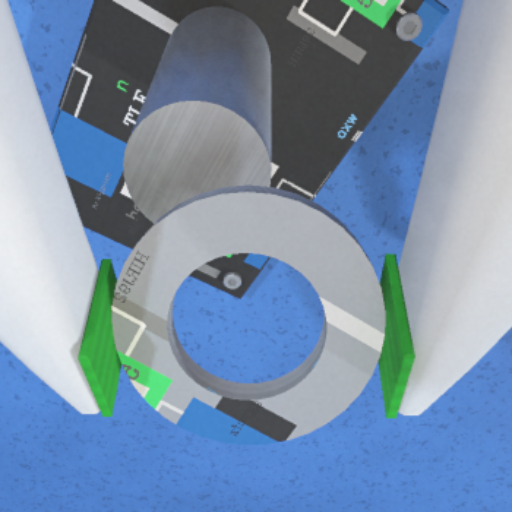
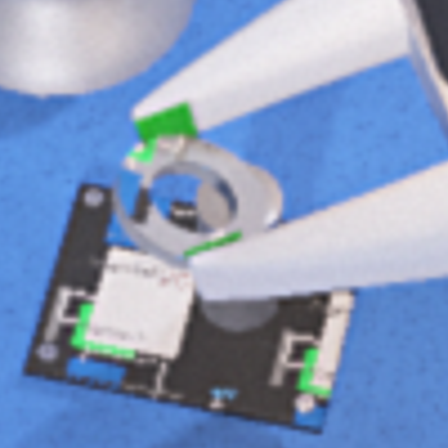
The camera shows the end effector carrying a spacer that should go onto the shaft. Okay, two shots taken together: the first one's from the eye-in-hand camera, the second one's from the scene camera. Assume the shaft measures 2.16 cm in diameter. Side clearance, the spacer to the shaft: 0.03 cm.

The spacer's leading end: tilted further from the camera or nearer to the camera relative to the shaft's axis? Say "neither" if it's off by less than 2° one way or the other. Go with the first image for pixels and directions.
further
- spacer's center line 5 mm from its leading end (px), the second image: [193, 197]
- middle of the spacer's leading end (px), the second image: [187, 210]
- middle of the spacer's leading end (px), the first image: [247, 316]
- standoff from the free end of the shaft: 13.3 mm
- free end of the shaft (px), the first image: [196, 175]
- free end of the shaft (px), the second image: [238, 199]
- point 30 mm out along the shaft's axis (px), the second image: [238, 130]
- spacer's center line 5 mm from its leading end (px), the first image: [246, 330]
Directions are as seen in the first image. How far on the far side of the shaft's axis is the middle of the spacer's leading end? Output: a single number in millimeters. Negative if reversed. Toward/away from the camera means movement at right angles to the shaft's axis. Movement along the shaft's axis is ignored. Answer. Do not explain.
14.5
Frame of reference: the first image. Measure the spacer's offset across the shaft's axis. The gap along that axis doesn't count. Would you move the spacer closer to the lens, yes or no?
Yes
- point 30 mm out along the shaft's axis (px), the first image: [172, 305]
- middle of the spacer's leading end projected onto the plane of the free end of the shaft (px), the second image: [188, 239]
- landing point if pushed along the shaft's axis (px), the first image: [249, 263]
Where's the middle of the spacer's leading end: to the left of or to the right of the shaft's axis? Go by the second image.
left
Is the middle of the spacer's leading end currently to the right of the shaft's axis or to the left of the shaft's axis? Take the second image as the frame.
left
